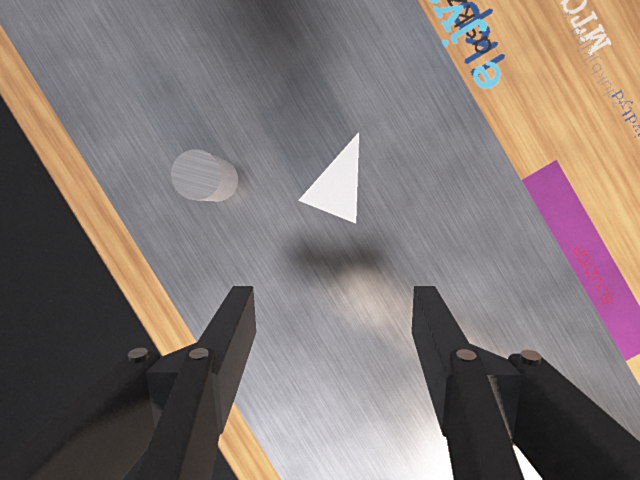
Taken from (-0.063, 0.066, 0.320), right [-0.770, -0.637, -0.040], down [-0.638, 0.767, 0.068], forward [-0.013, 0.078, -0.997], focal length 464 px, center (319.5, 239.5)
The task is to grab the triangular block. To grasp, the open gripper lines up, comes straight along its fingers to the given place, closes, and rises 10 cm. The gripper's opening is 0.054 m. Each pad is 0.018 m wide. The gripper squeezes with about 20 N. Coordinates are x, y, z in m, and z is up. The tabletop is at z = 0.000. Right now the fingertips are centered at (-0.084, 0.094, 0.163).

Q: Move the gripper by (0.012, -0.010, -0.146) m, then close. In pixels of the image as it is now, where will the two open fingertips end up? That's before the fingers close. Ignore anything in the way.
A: (289, 238) and (372, 238)

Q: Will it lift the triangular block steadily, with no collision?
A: No

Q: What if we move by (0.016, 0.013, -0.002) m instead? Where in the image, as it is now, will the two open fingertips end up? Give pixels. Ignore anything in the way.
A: (196, 309) and (351, 309)

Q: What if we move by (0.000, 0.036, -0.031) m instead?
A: (213, 359) and (343, 360)
